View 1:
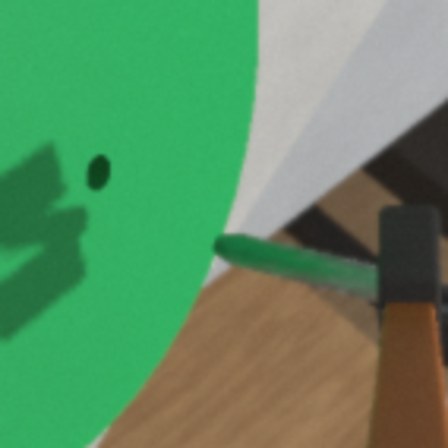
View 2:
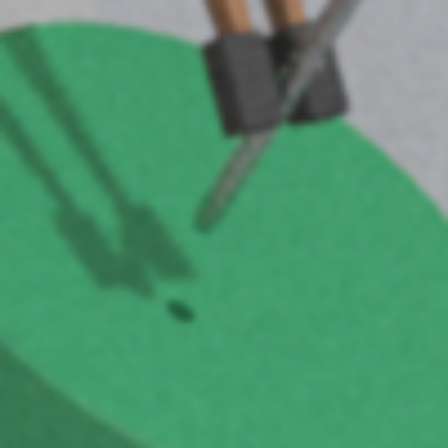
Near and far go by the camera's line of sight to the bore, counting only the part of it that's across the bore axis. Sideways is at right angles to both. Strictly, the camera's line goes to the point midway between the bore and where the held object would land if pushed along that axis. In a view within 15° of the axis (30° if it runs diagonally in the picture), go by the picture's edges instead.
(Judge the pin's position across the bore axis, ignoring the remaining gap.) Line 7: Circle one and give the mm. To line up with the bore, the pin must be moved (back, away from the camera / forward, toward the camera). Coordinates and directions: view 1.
Forward, toward the camera, 3.6 mm

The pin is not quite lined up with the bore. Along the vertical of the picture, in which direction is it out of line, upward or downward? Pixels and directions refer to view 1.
Downward
